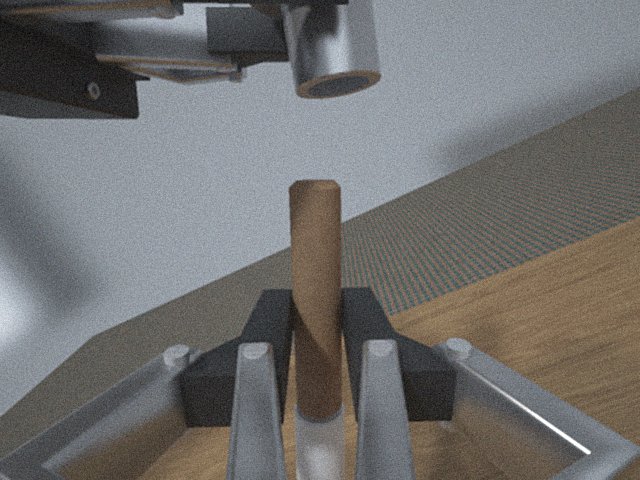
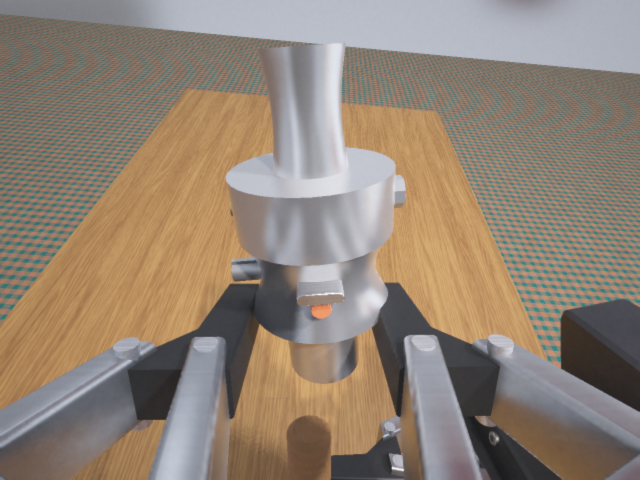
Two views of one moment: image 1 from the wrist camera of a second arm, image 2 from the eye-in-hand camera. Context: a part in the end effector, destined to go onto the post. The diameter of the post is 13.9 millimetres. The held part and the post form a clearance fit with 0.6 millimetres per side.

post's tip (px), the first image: (314, 180)
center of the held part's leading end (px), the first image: (338, 86)
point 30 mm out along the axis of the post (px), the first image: (312, 56)
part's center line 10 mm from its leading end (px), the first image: (331, 42)
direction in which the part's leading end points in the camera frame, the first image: [0.16, 0.98, 0.15]
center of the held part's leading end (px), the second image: (324, 356)
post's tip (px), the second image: (308, 428)
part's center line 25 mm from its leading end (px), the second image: (319, 289)
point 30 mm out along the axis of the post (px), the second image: (307, 346)
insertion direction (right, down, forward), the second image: [0.00, 0.94, 0.34]
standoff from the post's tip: 22 mm
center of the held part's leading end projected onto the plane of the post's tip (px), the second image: (324, 412)
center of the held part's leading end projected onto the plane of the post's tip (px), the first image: (338, 181)
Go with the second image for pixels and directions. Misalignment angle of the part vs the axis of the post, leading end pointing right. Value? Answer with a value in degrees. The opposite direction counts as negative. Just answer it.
4
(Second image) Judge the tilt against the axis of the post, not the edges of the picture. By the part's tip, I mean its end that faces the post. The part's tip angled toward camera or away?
away
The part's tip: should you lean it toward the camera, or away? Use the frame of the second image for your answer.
toward
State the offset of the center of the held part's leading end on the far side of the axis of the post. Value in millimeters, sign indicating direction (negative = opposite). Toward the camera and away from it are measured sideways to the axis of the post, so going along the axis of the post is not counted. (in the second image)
6
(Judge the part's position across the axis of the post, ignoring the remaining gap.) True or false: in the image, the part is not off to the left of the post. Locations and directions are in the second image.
True
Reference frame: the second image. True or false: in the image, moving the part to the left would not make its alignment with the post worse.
True
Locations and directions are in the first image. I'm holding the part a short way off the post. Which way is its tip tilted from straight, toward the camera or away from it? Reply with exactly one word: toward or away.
toward
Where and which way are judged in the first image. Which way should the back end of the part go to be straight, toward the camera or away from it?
Toward the camera, by 4°.
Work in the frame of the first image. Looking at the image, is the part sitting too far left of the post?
No
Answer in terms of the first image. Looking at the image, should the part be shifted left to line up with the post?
Yes
